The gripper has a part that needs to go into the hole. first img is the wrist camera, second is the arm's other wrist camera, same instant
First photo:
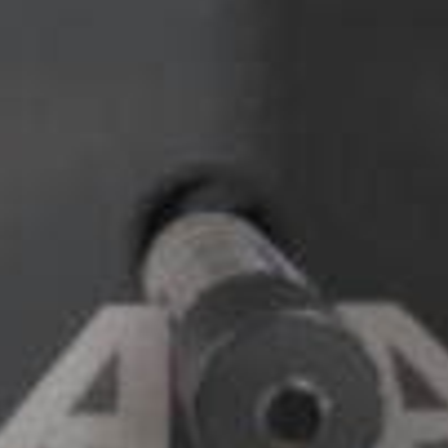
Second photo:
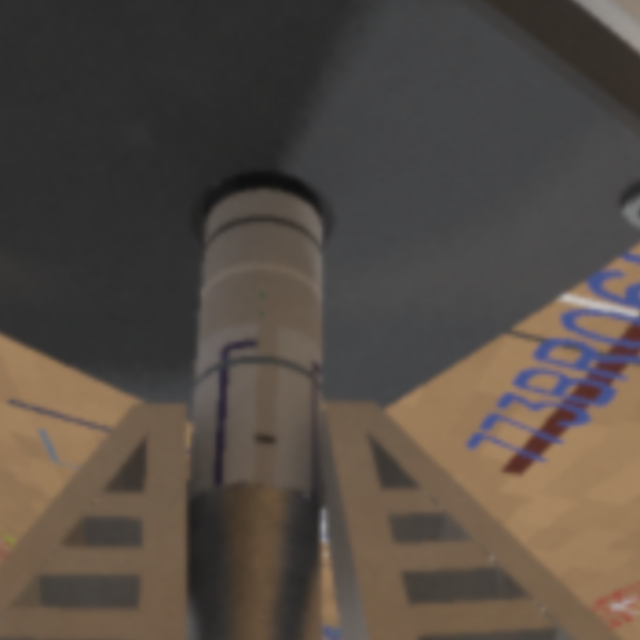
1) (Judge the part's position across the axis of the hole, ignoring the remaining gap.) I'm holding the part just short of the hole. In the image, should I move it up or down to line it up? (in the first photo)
up
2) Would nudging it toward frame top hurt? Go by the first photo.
No
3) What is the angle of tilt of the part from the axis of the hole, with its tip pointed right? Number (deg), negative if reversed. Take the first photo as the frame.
0
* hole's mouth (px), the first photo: (208, 246)
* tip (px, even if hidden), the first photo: (209, 276)
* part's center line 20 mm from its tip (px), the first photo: (238, 323)
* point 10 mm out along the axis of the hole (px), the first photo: (219, 264)
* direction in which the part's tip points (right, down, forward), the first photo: [-0.07, 0.03, 1.00]
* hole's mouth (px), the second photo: (262, 221)
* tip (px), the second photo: (263, 226)
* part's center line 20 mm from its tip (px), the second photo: (257, 406)
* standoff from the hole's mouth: 2.5 mm
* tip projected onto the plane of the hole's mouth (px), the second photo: (264, 206)
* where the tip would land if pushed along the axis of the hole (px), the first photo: (207, 271)
